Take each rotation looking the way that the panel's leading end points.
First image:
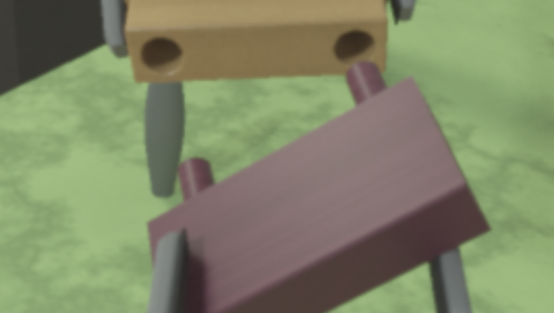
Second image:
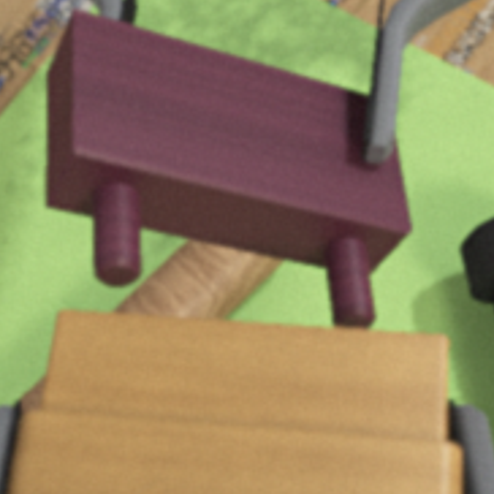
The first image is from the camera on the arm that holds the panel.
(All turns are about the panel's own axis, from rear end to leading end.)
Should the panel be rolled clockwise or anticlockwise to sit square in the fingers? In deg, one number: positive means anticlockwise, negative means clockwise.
-26.7
